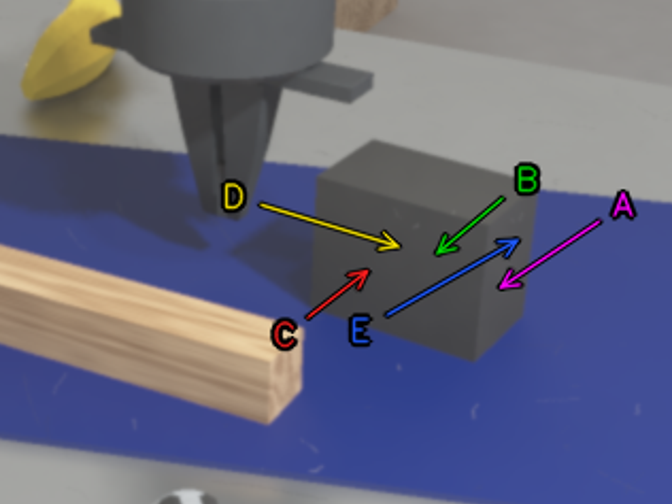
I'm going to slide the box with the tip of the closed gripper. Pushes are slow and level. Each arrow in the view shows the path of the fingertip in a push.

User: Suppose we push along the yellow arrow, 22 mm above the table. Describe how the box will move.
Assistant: It slides along with almost no turn.
